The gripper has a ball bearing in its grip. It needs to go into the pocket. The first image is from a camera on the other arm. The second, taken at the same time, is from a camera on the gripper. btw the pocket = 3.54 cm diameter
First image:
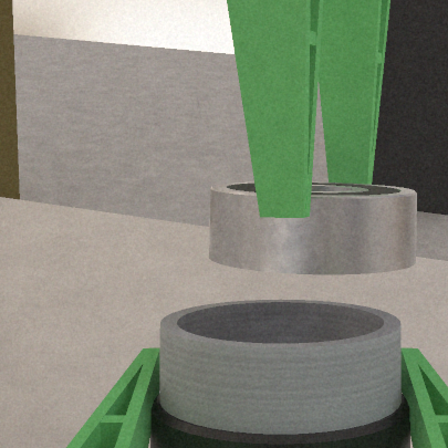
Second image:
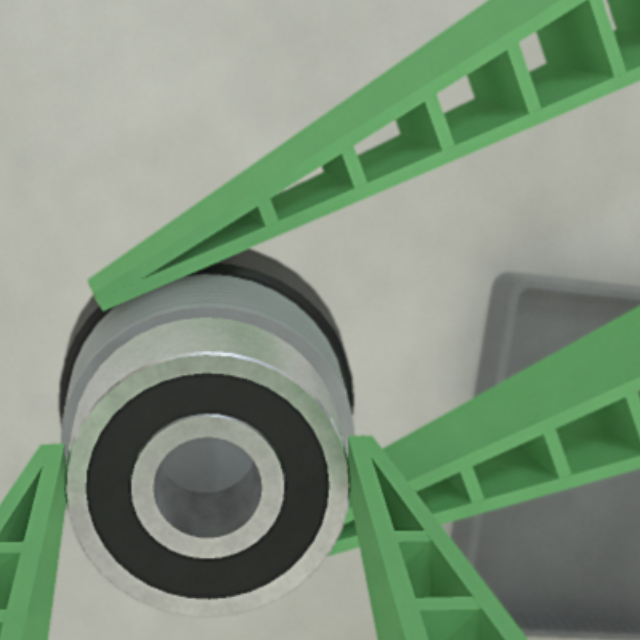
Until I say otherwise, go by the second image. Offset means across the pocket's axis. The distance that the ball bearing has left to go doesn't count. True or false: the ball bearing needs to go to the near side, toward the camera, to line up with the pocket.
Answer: False
